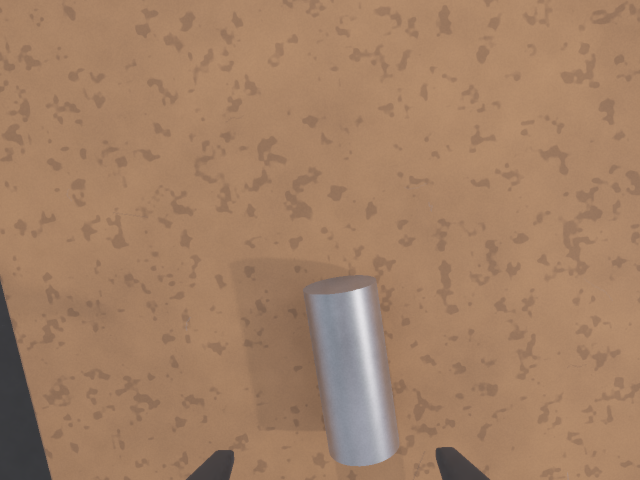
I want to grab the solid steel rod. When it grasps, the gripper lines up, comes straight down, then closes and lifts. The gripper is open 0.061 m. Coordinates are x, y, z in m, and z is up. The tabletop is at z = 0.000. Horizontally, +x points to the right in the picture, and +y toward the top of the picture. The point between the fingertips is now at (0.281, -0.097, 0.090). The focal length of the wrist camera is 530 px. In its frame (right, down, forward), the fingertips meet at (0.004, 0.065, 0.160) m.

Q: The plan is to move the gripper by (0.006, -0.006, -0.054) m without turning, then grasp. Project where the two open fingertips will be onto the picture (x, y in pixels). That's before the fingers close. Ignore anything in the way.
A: (273, 398) and (423, 396)

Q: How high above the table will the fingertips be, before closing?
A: 0.037 m

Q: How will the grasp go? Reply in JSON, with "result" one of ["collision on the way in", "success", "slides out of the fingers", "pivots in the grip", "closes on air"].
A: {"result": "closes on air"}
